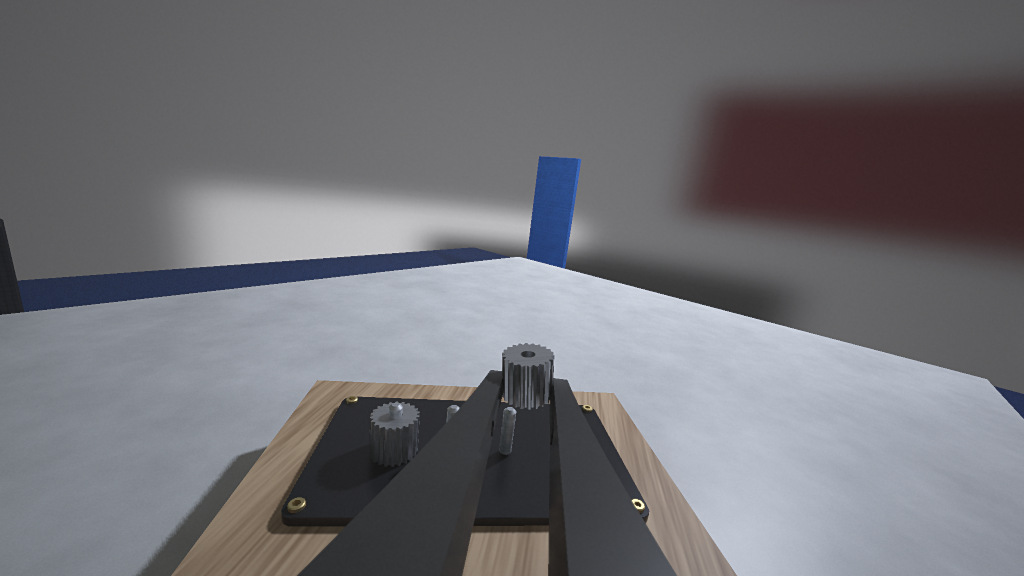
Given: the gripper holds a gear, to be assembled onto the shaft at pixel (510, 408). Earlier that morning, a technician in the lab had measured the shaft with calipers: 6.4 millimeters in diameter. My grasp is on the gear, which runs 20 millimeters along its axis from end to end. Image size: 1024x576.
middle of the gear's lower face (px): x=527, y=394
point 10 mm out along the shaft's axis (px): x=512, y=390
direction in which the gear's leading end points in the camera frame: [0.00, 0.96, 0.29]
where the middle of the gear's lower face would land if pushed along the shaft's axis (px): x=523, y=425
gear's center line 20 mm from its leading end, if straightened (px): x=532, y=354
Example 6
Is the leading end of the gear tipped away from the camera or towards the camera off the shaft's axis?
away
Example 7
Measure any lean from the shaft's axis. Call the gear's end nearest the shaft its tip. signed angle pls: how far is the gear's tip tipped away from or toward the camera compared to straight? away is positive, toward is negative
+2.2°
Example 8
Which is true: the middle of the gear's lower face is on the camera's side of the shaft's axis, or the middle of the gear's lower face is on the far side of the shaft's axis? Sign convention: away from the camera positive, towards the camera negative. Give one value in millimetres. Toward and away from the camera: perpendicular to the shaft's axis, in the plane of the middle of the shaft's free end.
-13
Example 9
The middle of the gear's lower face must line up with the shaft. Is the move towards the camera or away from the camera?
away
